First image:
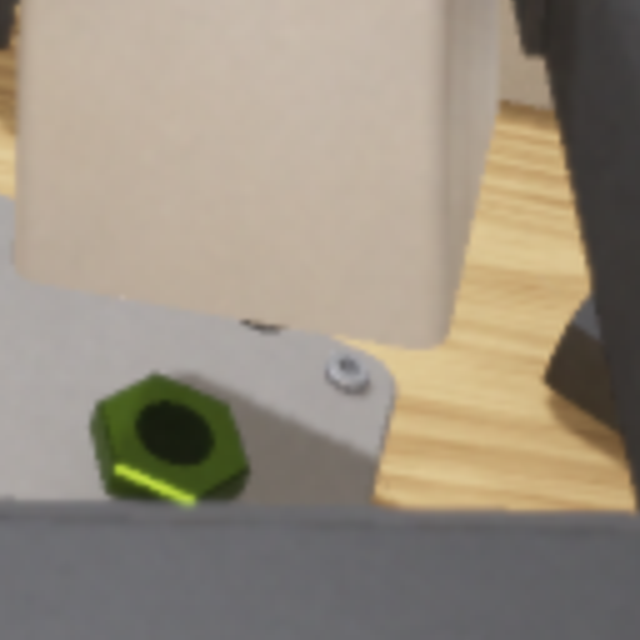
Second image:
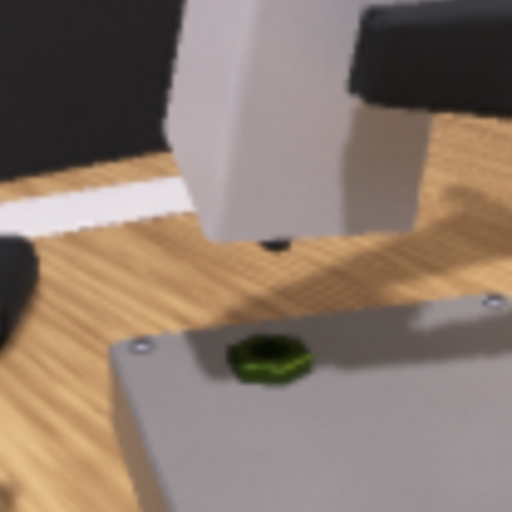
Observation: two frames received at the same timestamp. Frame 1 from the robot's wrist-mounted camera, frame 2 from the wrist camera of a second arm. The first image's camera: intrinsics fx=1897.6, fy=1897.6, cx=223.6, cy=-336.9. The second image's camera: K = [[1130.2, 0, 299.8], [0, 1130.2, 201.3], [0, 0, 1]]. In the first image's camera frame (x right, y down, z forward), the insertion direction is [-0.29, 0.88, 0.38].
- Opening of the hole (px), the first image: (175, 433)
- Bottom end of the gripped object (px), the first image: (268, 310)
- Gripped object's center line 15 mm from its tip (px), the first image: (270, 163)
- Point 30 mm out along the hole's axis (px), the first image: (276, 171)
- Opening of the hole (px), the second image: (270, 350)
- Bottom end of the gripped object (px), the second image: (273, 242)
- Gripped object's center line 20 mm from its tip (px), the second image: (291, 140)
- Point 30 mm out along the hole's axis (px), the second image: (271, 180)
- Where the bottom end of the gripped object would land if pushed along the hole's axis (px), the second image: (273, 339)
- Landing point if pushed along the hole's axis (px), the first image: (207, 462)
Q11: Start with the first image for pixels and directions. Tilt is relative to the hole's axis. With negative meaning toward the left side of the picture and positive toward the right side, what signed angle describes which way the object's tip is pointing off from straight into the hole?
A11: +17°
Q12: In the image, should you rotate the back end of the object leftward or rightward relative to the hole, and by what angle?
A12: Rightward, 17°
